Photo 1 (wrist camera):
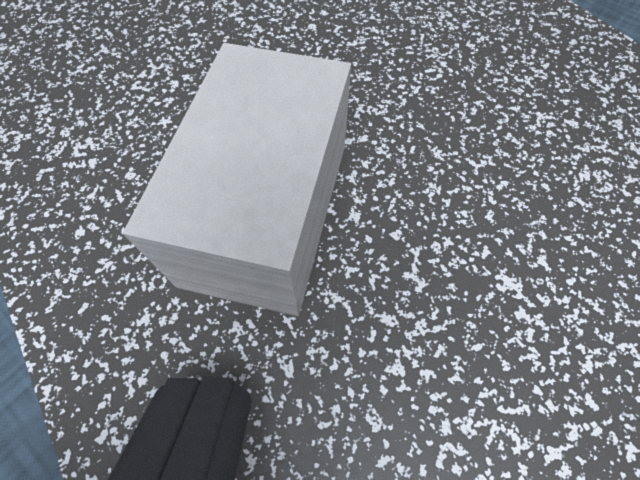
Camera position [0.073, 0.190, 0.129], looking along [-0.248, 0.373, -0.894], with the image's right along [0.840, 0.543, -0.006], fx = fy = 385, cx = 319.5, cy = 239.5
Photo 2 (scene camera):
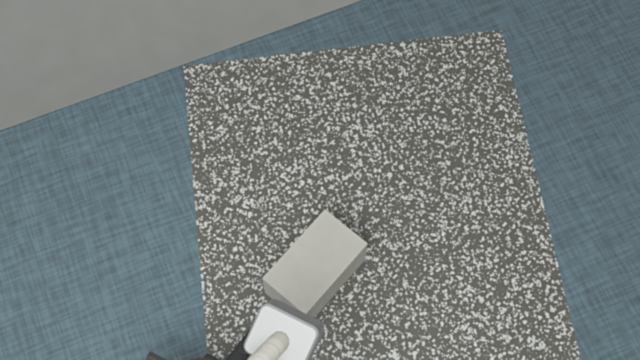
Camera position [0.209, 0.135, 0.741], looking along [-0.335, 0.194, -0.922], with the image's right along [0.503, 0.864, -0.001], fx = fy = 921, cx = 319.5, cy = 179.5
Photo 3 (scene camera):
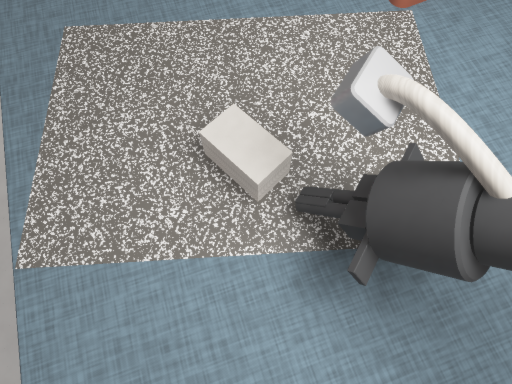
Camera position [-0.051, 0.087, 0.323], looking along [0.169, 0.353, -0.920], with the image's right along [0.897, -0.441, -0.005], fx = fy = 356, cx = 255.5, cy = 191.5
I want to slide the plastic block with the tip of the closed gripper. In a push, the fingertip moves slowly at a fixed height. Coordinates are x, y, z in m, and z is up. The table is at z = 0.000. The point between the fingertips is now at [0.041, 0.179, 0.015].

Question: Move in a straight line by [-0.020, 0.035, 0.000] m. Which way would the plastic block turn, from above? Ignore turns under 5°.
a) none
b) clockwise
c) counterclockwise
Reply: a

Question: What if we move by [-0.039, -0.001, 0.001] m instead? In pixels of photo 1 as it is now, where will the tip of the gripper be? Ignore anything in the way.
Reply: [99, 324]

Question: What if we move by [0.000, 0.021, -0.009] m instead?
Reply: [255, 341]

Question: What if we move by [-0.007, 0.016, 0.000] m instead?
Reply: [221, 333]
